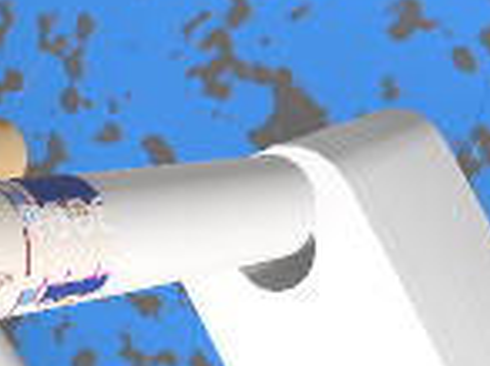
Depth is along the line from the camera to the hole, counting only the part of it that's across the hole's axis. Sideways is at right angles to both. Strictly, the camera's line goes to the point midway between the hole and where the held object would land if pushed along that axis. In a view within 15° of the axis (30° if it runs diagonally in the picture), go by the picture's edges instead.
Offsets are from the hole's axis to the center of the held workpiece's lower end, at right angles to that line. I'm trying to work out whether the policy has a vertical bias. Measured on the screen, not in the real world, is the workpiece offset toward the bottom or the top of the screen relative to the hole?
Top
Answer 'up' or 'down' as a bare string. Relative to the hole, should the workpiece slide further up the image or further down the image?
down
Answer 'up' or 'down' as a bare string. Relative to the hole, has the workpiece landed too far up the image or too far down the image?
up
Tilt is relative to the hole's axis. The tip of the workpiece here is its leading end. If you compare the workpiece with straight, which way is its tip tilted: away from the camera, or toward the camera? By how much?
Toward the camera, 2 degrees
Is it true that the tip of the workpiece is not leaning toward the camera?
No
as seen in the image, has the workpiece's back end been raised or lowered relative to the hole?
it's been raised.
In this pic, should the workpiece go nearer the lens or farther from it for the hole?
Farther
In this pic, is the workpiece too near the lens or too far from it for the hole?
Too near
